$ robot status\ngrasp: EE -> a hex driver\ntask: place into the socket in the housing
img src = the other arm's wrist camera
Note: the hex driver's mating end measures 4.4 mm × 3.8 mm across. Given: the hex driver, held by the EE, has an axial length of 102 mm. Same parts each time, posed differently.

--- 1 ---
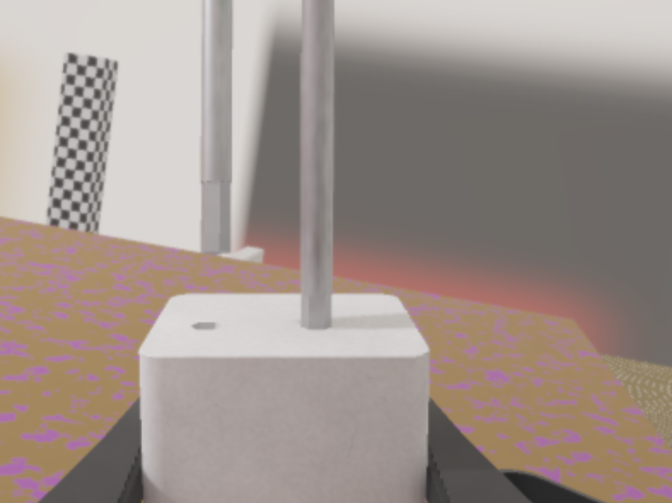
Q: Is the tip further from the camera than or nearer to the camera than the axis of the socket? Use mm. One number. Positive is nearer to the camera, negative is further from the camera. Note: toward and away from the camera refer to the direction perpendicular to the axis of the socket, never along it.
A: -0.6

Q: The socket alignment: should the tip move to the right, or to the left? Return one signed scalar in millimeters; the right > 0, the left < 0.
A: -1.4

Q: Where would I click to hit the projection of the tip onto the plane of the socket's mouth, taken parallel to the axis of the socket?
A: (216, 324)

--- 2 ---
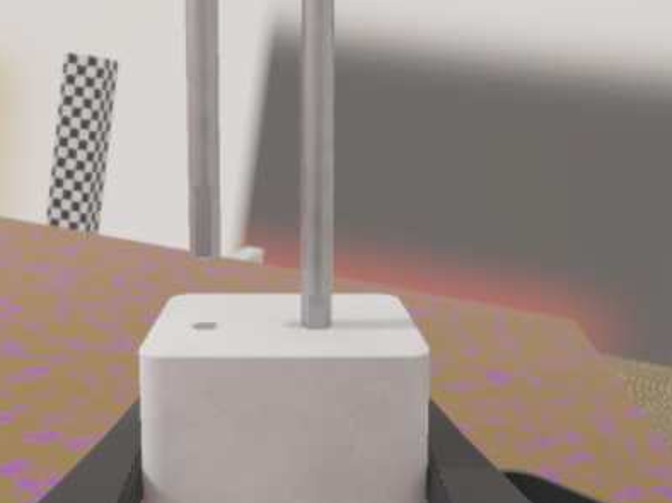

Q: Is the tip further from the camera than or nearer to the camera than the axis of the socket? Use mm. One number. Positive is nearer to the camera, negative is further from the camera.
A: 0.0

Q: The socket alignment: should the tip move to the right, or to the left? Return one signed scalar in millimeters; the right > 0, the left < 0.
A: 0.0

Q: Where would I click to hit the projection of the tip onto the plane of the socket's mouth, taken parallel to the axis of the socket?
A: (206, 325)

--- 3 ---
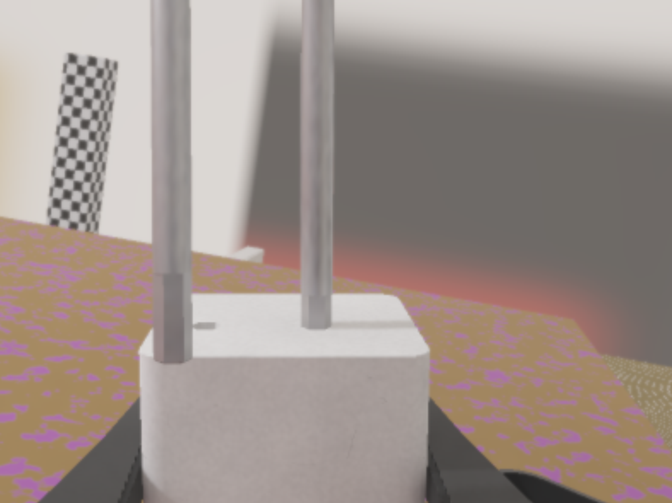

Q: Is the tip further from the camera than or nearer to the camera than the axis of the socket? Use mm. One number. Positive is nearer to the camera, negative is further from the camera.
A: 22.4

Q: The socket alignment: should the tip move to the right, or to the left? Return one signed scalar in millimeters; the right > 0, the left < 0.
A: 4.2

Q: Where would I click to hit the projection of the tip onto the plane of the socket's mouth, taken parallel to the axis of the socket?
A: (173, 379)

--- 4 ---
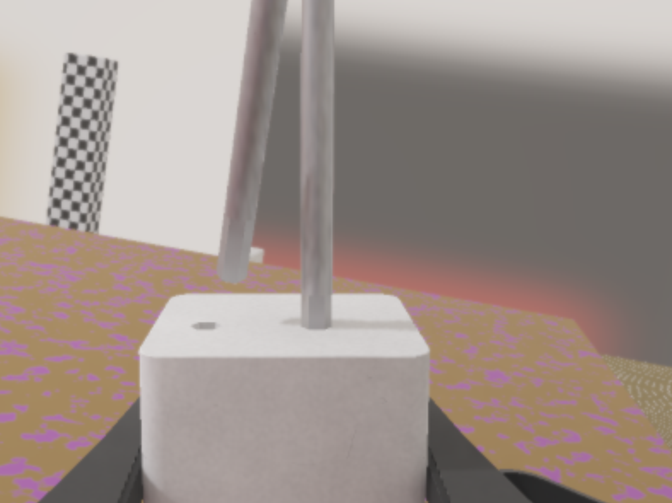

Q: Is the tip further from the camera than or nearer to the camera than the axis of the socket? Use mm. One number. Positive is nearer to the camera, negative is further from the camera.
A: -1.8

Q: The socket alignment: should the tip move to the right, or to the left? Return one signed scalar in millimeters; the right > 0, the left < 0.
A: -3.6

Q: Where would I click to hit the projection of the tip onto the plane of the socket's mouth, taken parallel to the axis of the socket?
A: (231, 321)

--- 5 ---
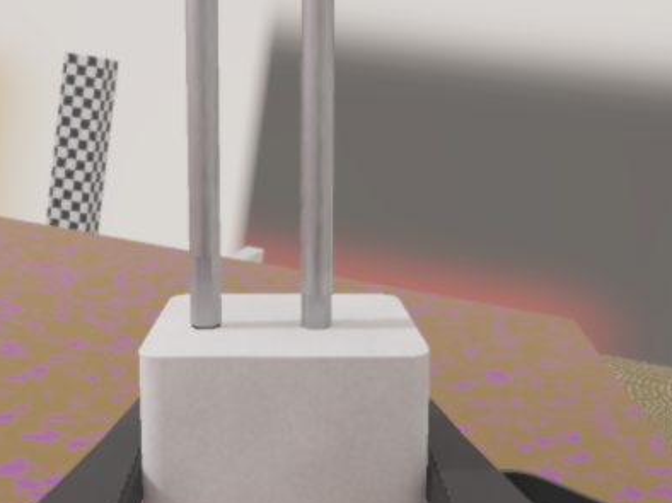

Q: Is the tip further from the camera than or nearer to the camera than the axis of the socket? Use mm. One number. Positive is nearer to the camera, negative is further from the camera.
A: 0.0

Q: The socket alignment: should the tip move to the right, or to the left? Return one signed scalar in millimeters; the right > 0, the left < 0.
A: 0.0

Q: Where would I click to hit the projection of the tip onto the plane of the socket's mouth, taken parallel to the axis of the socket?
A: (205, 325)

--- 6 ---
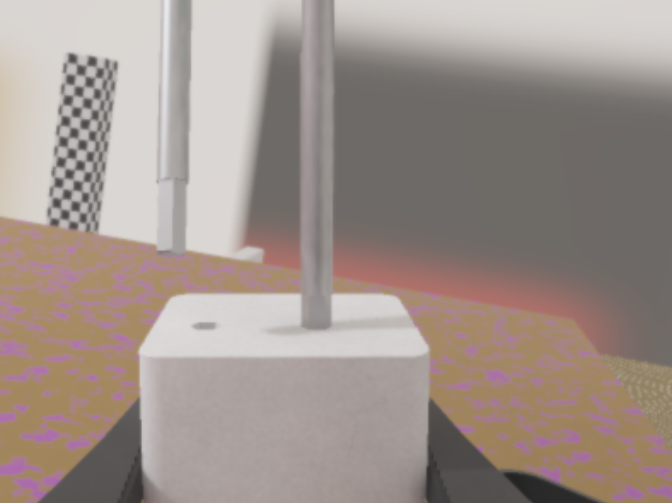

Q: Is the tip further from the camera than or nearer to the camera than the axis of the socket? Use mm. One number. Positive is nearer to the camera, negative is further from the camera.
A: 3.4

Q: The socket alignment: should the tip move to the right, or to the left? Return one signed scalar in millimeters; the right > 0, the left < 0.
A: 4.6

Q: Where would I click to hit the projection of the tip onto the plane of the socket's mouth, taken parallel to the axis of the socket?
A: (172, 333)
